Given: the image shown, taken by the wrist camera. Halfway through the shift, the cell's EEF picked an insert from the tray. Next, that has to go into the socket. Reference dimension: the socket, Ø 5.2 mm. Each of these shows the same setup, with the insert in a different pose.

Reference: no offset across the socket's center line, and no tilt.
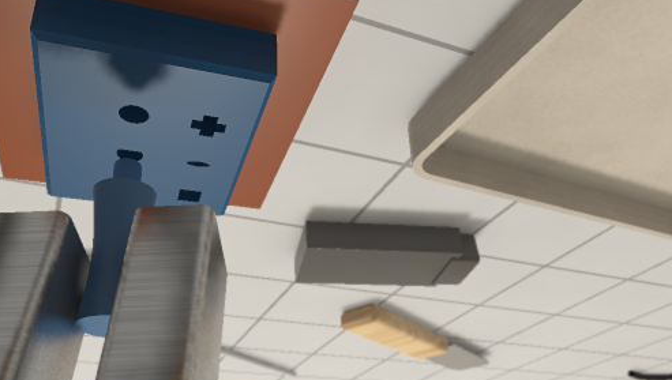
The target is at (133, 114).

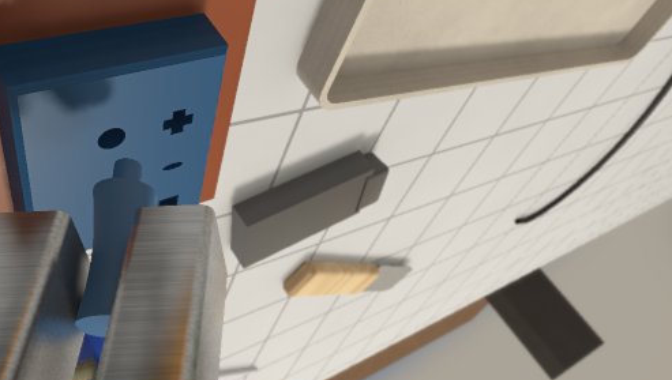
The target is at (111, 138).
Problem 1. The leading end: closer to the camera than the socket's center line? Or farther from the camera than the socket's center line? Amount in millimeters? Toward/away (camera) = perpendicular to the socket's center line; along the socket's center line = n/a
Closer, 3.9 mm
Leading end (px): (128, 165)
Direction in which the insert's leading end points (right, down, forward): [-0.05, -0.90, 0.44]

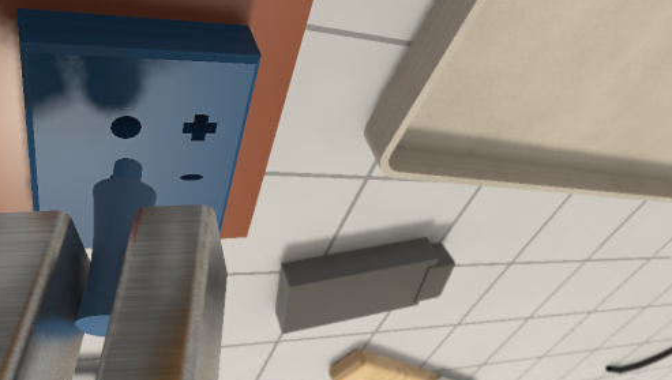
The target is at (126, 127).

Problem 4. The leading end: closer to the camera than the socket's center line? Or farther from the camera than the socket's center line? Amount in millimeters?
Farther, 0.8 mm

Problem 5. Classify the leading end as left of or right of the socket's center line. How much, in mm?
Left, 0.9 mm
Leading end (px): (128, 165)
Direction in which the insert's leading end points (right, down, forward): [-0.05, -0.90, 0.44]

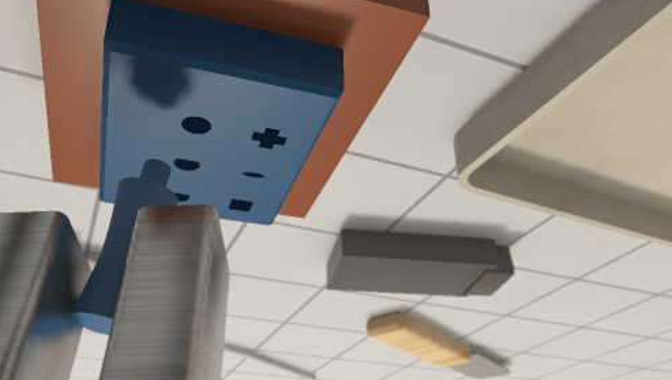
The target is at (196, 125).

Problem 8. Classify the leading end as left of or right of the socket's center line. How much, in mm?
Left, 5.6 mm
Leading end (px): (158, 166)
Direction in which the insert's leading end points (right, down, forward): [0.17, -0.88, 0.44]

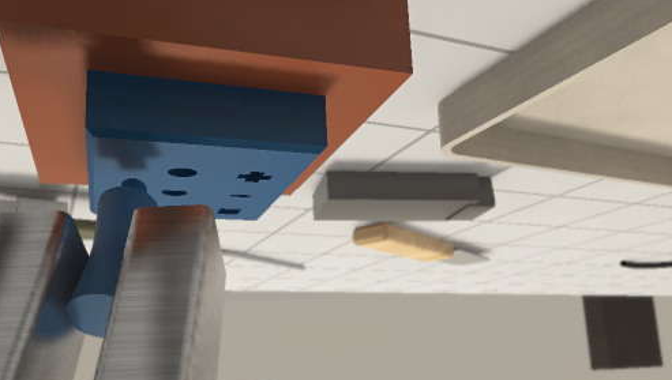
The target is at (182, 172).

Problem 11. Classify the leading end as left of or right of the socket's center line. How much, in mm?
Left, 8.2 mm
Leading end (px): (133, 187)
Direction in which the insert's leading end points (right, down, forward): [-0.06, -0.71, 0.70]
